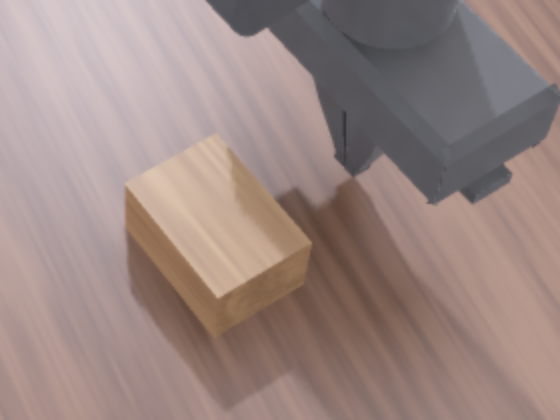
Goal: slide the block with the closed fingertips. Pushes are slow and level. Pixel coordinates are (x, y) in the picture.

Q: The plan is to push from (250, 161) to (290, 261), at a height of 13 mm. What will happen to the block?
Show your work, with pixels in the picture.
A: In the picture, it goes mostly down.
The center of mass is at (215, 234).
The push's line passes right of the center of mass.
Pushing down, right of the center of mass, turns it clockwise.
Answer: It slides, and turns clockwise by about 10° (seen from above).
